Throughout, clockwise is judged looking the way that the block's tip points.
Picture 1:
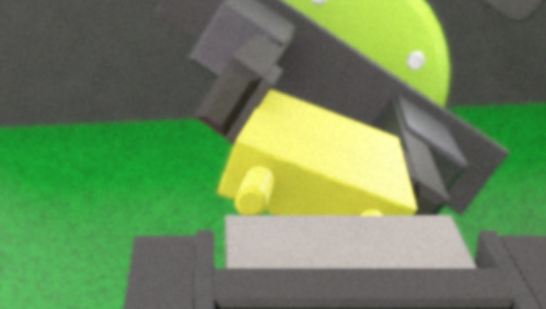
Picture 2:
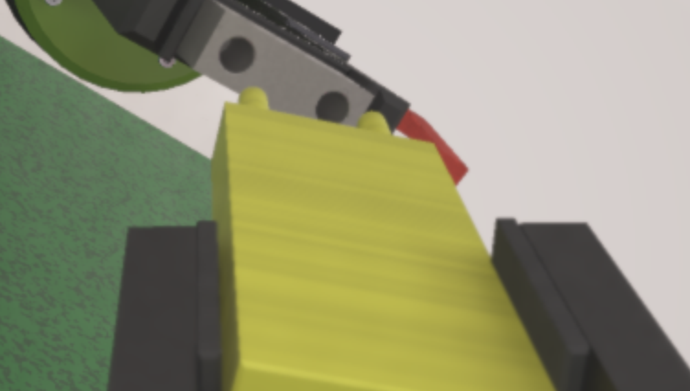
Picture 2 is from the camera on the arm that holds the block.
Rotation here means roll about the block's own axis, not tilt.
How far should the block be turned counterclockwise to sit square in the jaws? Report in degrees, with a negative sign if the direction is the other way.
+13

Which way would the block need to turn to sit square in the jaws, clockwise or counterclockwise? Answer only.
counterclockwise
